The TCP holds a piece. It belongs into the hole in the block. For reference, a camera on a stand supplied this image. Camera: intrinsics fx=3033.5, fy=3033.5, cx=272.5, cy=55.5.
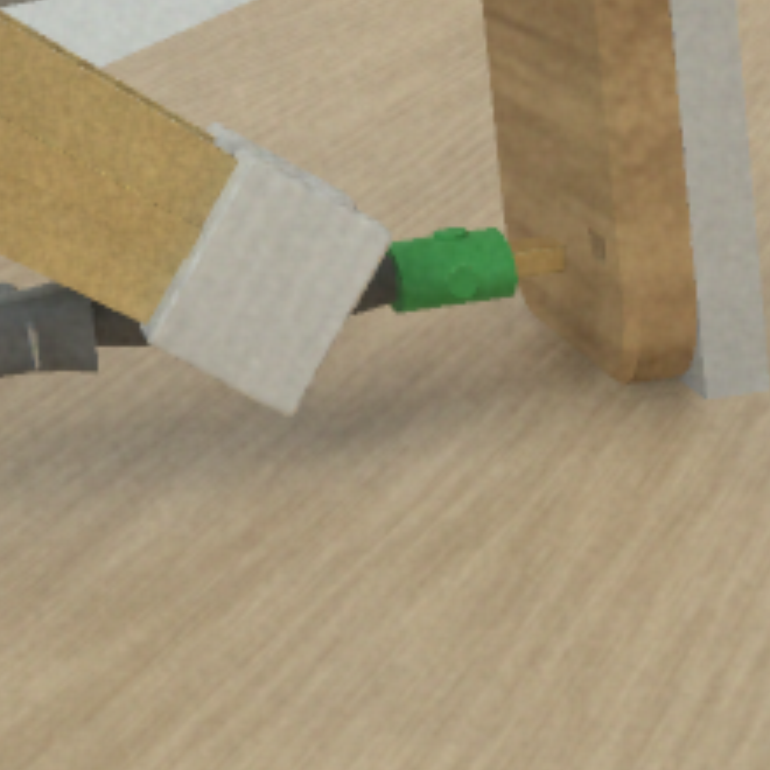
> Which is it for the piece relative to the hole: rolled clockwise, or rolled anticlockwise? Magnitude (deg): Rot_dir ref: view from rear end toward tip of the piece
Hard to tell from this view: probably between 11° clockwise and 17° anticlockwise. I'd look again from closer, or from another side.
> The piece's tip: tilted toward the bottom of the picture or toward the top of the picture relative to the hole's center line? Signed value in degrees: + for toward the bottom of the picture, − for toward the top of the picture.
0
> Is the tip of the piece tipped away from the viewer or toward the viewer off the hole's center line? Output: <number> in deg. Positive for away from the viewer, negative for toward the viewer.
0
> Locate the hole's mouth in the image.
[597, 248]
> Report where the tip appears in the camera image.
[558, 253]
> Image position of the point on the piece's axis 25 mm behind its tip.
[324, 287]
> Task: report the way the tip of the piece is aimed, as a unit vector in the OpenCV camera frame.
[0.98, -0.13, 0.15]
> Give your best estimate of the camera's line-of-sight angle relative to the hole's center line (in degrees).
76°
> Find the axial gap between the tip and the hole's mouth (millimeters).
4.2 mm
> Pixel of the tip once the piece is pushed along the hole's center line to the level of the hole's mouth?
[597, 248]
